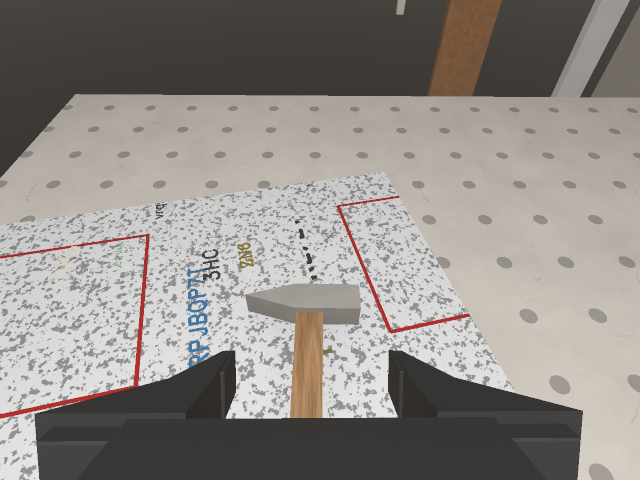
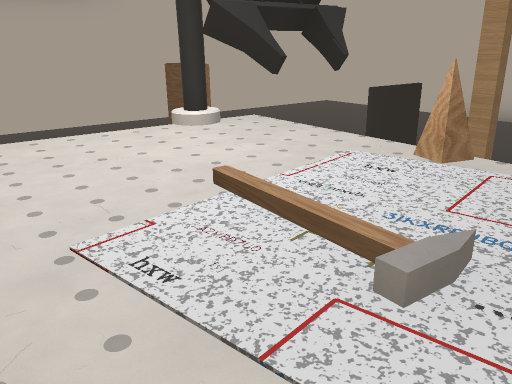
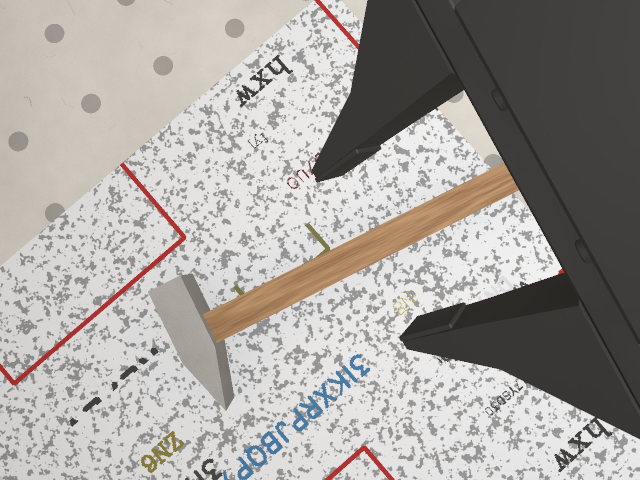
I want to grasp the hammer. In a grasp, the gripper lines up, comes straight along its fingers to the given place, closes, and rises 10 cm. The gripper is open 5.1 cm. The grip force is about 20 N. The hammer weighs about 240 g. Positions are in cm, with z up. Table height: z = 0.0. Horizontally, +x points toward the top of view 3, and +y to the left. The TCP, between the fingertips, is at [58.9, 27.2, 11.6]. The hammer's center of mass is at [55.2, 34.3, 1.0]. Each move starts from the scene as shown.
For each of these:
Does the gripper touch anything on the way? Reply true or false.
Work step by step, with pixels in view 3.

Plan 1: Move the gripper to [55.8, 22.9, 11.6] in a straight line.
Path of the gripper's tip: [368, 252] to [512, 354]
Height above the table: 11.6 cm to 11.6 cm
Nothing is in the way.
Answer: false

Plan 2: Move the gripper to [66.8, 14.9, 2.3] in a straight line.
Path of the gripper's tip: [368, 252] to [564, 113]
Height above the table: 11.6 cm to 2.3 cm
Nothing is in the way.
Answer: false

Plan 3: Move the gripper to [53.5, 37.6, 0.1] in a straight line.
Path of the gripper's tip: [368, 252] to [175, 341]
Height above the table: 11.6 cm to 0.1 cm
After 13.1 cm, a finger hits the hammer at [184, 284].
Answer: true
